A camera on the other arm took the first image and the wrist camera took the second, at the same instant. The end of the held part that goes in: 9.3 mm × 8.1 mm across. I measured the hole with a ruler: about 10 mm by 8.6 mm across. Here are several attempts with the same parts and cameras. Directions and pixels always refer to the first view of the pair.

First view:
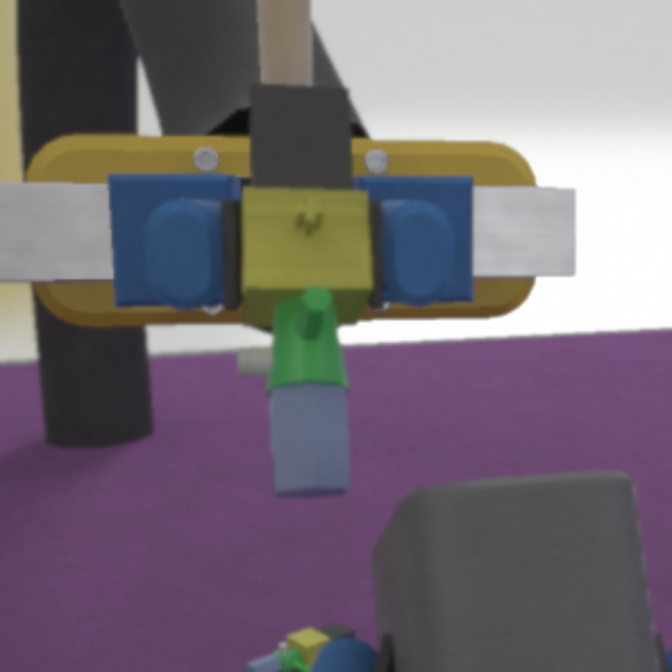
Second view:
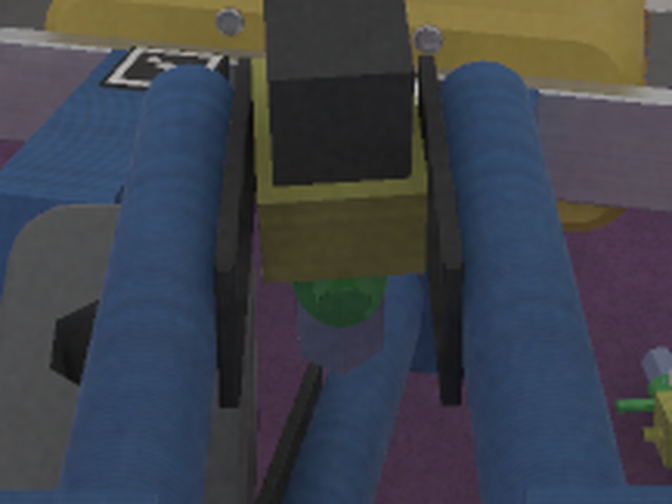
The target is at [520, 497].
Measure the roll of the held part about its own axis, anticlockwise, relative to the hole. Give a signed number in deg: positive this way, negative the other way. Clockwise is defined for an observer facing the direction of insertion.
4
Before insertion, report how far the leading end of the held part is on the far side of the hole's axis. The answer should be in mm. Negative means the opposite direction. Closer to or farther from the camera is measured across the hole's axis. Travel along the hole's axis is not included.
-2.7
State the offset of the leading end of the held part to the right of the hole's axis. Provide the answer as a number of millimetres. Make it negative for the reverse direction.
-23.2
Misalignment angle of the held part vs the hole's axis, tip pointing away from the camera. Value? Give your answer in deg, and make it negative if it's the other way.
1
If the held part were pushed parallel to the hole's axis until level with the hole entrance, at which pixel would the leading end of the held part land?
[312, 514]
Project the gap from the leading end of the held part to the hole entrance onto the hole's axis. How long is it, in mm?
2.4 mm

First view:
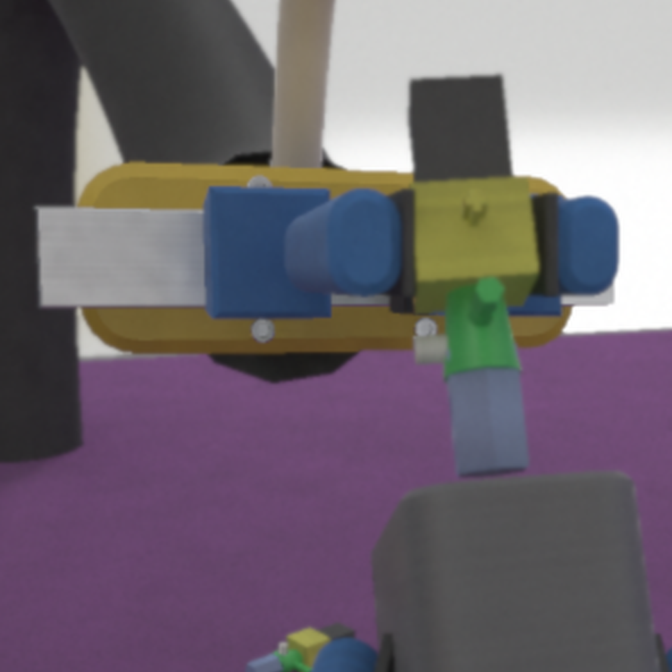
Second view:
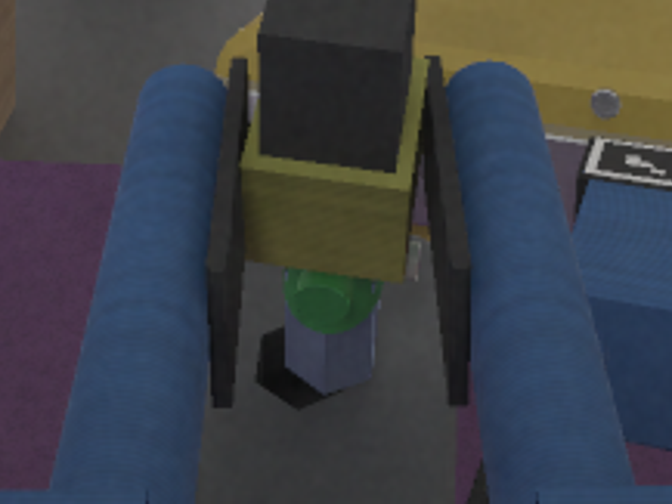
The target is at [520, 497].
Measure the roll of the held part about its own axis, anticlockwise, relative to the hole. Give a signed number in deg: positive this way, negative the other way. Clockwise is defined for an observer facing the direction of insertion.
-4
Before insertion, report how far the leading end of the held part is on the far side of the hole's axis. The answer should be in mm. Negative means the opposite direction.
0.3
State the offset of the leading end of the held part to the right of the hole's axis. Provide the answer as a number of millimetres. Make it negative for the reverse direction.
-2.9
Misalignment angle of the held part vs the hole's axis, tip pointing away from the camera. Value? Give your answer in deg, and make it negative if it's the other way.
3
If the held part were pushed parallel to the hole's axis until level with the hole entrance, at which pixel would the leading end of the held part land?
[495, 500]
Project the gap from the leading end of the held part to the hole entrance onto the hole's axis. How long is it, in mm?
3.2 mm

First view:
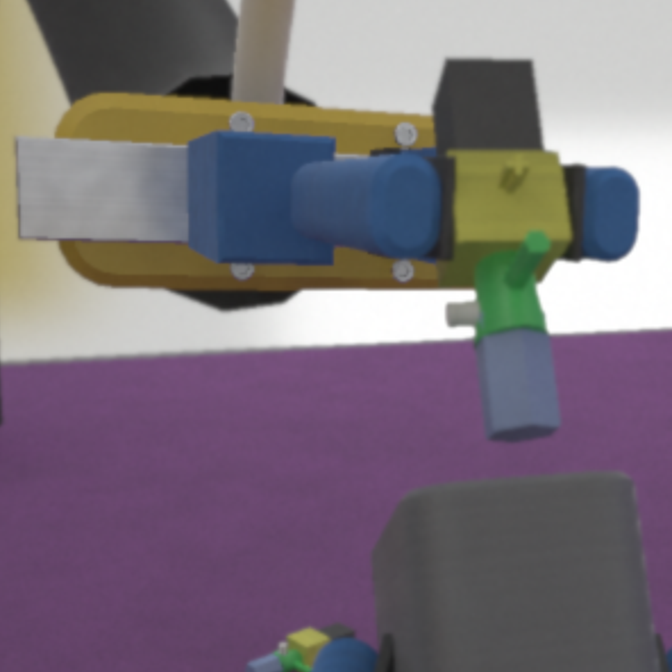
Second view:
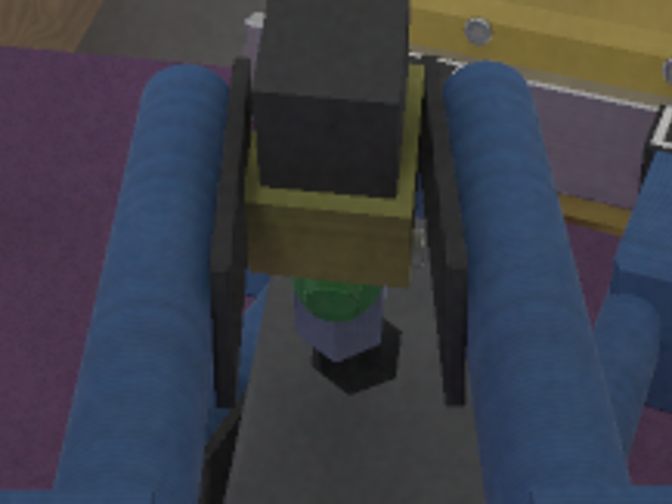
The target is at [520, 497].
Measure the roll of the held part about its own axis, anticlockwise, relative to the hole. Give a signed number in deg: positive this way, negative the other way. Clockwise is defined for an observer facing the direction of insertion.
2
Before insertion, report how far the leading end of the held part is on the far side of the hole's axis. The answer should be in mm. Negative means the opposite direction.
1.4
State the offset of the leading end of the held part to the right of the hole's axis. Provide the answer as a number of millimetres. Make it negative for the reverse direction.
1.1
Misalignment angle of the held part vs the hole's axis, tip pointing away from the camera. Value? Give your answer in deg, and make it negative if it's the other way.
-2
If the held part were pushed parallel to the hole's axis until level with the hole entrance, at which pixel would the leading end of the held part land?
[530, 498]
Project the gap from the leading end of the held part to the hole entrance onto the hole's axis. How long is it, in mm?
7.6 mm

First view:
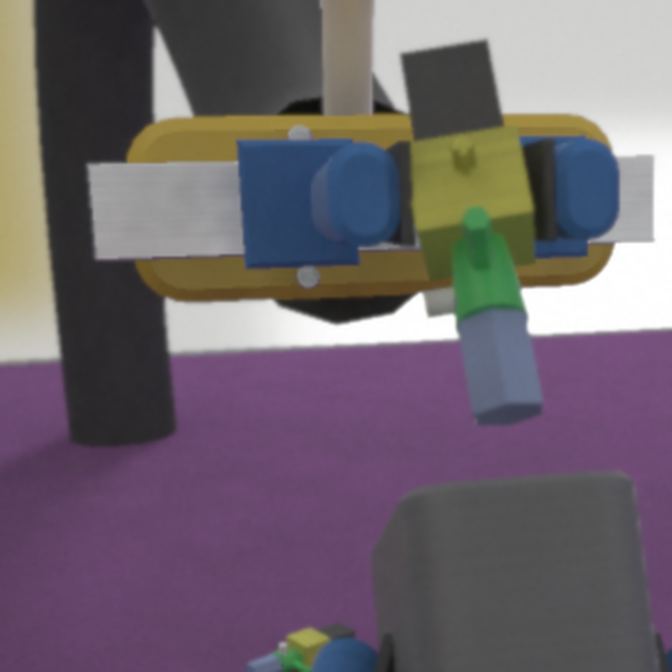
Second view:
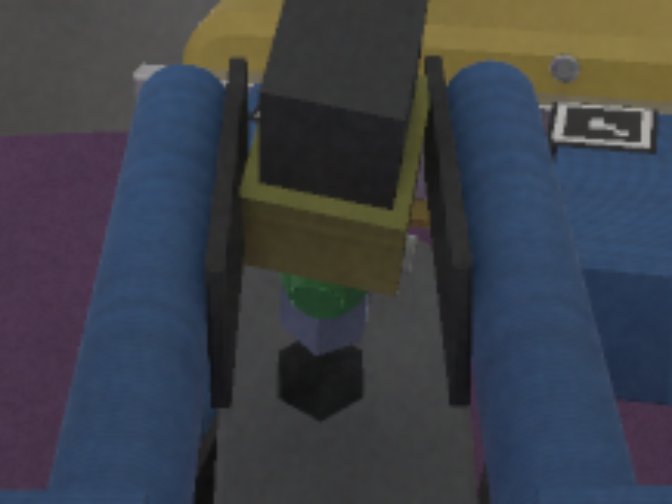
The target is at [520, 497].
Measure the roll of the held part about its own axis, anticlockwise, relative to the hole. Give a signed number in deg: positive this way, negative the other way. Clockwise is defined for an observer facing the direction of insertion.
-12
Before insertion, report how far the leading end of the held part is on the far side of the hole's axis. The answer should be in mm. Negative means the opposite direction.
-1.4
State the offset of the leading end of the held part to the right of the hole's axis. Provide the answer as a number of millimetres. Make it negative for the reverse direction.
-0.4
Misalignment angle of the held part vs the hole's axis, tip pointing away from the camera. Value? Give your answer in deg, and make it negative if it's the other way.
-5
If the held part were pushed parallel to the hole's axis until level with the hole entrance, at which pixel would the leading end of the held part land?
[517, 496]
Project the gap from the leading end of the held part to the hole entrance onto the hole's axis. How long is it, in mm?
9.5 mm

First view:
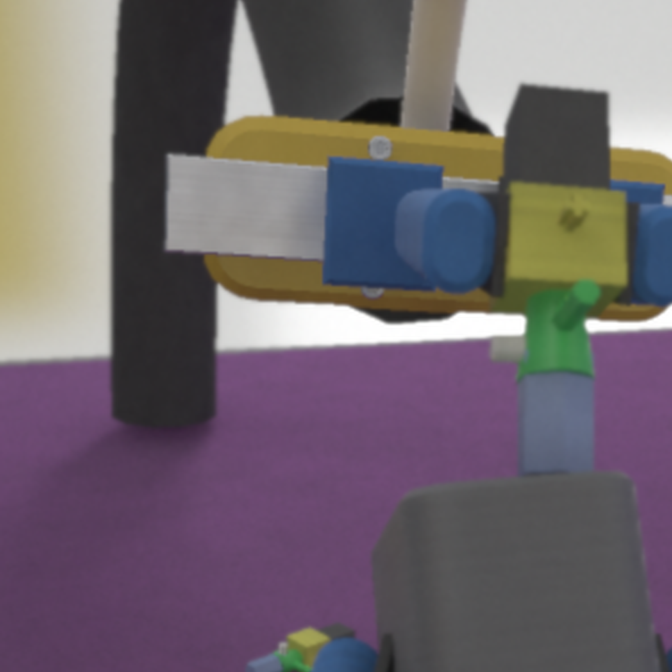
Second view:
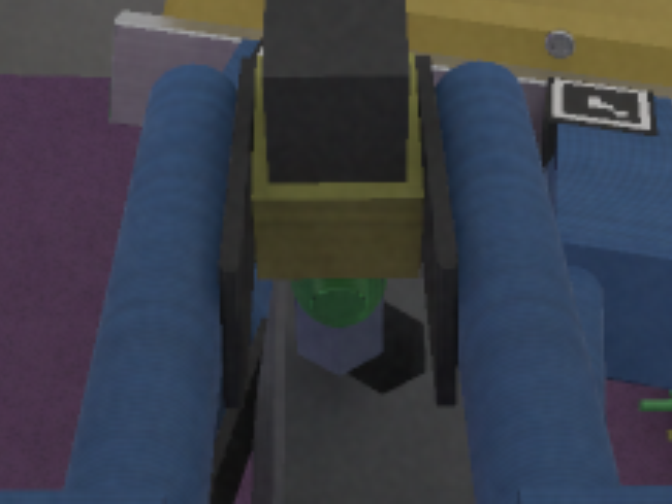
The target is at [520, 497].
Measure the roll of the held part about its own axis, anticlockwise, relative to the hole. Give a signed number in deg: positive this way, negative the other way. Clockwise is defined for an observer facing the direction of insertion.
0
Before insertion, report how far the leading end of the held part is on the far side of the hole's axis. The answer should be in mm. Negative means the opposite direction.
0.9
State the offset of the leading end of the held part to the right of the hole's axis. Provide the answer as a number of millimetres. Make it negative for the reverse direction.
4.2
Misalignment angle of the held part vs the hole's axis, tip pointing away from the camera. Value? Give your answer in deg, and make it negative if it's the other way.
0
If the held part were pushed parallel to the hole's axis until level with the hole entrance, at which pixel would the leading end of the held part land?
[557, 494]
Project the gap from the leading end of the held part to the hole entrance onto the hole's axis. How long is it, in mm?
2.1 mm
